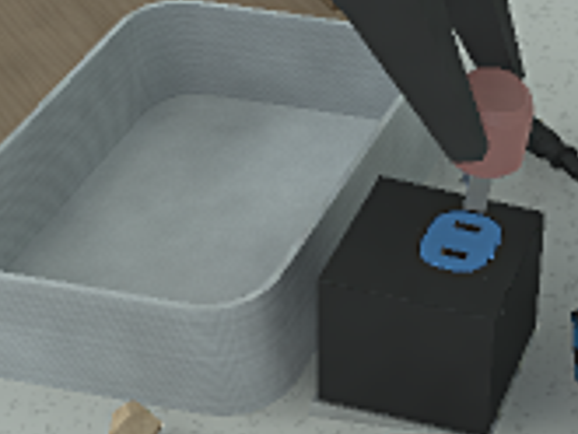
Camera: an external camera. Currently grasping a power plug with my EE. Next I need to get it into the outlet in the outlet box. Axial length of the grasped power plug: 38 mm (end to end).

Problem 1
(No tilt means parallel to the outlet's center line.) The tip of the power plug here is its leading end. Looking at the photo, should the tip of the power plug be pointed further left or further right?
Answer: It should be pointed further right.
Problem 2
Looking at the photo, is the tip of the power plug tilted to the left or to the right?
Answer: To the left.
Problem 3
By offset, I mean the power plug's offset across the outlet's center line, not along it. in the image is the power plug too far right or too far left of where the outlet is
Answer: too far right
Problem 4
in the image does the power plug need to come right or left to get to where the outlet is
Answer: left
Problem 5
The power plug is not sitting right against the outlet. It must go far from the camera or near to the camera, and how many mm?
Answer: Near to the camera, by 6.1 mm.
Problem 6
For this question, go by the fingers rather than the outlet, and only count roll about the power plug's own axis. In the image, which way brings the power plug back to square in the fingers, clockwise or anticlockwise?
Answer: clockwise
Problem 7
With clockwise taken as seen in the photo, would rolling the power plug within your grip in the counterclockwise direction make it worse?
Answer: Yes
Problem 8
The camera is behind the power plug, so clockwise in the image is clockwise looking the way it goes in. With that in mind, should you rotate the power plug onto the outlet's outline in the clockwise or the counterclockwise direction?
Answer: Rotate it in the clockwise direction.
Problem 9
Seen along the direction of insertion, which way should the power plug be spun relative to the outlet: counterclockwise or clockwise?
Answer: It should be spun clockwise.
